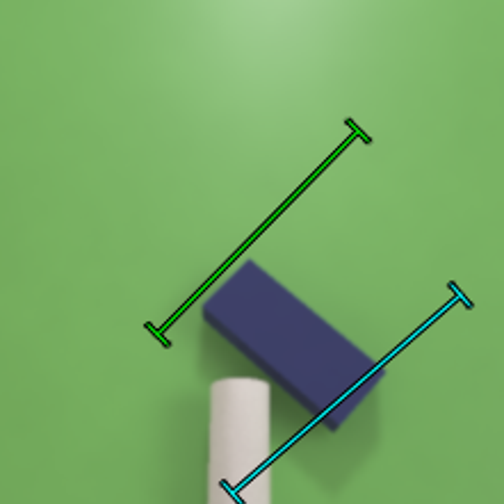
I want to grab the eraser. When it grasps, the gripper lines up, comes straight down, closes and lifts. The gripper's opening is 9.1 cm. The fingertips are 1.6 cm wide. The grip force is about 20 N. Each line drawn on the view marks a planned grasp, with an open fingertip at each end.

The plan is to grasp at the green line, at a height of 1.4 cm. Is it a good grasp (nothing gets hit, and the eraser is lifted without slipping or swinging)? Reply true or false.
false
